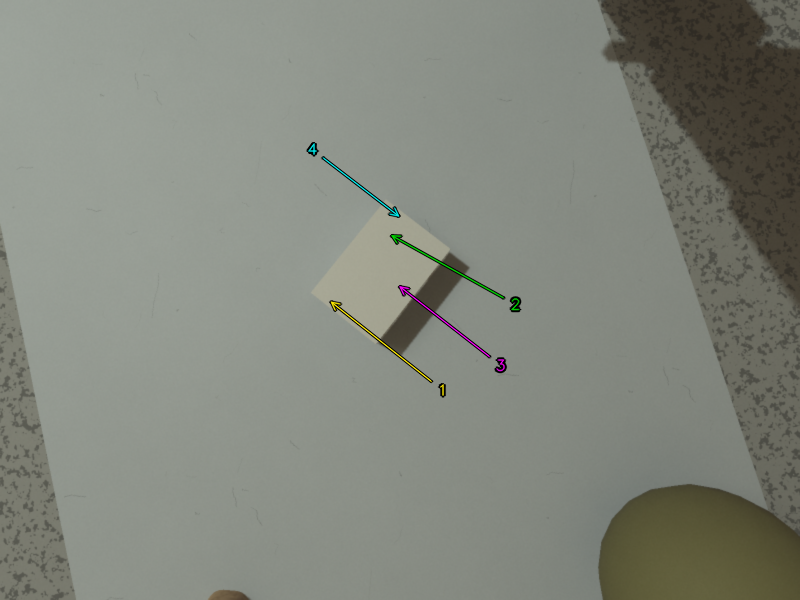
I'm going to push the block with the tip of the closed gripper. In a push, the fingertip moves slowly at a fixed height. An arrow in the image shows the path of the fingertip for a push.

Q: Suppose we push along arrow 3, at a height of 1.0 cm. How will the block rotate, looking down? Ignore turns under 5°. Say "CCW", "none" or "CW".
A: none
